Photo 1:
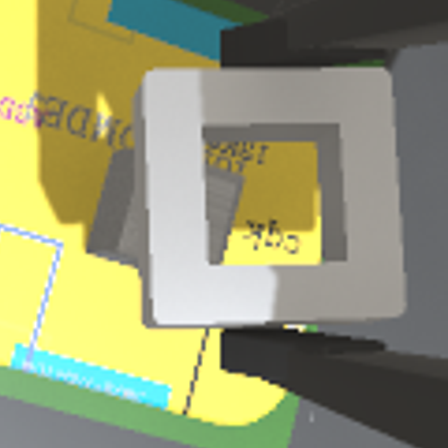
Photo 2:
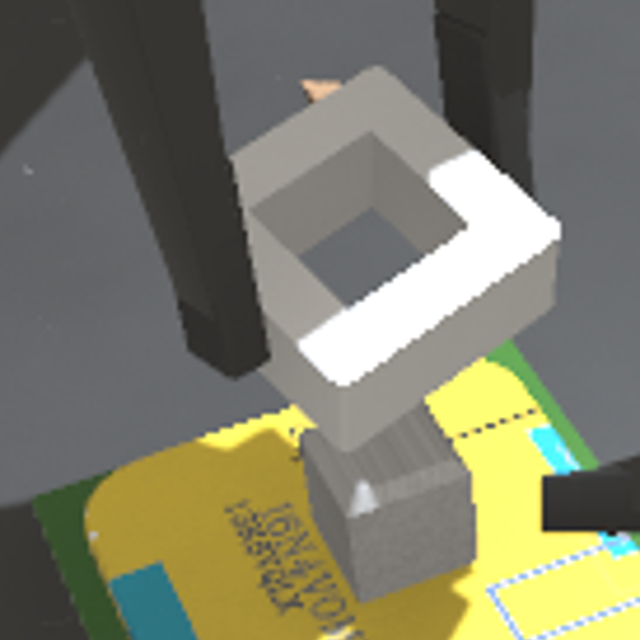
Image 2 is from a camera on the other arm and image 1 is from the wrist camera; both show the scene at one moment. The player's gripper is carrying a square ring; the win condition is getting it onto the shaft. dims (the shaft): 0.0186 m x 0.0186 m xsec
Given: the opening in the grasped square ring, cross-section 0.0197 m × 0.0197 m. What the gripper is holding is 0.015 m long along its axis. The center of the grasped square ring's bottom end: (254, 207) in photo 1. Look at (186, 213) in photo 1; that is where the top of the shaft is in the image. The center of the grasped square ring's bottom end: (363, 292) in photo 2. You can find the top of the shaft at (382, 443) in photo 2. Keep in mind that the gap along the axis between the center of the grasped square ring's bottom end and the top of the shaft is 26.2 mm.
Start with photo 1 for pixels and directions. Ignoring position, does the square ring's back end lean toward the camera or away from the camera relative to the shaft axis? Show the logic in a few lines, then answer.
Leading end at (254, 207)
10 mm back along its center line: (268, 198)
If it were straight, that would be at (284, 204)
The difference has a component of 14.3 px toward the camera
At about 6.35 px/mm, that's 14.3 / 6.35 = 2.3 mm
Its back end leans asin(2.3 / 10) = 13° that way, so its leading end points away from the camera
Answer: toward
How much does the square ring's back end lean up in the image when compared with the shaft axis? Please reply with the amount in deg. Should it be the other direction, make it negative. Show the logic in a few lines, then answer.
Leading end at (254, 207)
10 mm back along its center line: (268, 198)
If it were straight, that would be at (284, 204)
The difference has a component of 8.0 px up in the image
At about 7.01 px/mm, that's 8.0 / 7.01 = 1.1 mm
Its back end leans asin(1.1 / 10) = 6° that way, so its leading end points down in the image
Answer: +6
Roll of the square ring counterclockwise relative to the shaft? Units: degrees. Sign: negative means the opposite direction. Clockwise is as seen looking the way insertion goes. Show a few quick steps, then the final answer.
Across its leading end, its midline runs from (249, 90) to (261, 327)
Matched to the shaft, that would run from (283, 94) to (225, 323)
So it's rolled about 17° counterclockwise
Answer: +17
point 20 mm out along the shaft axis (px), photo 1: (235, 208)
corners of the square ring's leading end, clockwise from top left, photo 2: (168, 278), (379, 140), (558, 305), (344, 458)
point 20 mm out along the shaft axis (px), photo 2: (368, 331)
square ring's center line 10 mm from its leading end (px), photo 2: (361, 242)
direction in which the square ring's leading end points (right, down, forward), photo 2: [-0.03, 0.48, 0.88]
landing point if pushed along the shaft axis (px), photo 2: (382, 441)
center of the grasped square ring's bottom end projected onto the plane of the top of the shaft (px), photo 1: (189, 214)
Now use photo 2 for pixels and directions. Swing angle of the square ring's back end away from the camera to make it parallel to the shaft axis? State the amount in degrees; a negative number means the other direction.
+14
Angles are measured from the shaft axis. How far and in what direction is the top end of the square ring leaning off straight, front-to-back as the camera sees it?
14° toward the camera
